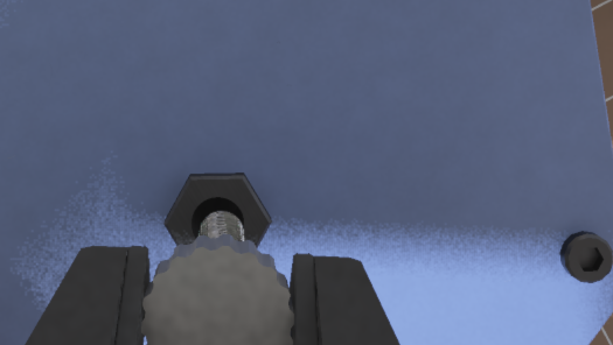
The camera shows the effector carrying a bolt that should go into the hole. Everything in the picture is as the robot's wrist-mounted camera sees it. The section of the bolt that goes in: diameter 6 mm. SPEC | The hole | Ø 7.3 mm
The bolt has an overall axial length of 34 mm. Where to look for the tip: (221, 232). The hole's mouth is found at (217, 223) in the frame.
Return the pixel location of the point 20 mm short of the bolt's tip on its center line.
(219, 277)
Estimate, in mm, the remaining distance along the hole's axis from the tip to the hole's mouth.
Unclear from nearly end-on: about 0 to 8 mm. A side view would settle it.
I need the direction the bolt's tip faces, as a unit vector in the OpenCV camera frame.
[0.00, 0.00, 1.00]
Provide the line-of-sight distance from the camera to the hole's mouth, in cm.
12.4 cm
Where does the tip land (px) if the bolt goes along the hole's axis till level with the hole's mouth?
(222, 223)
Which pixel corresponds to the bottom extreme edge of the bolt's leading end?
(221, 254)
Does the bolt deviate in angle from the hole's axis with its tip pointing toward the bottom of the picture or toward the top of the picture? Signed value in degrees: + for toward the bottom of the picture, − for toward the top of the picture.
0
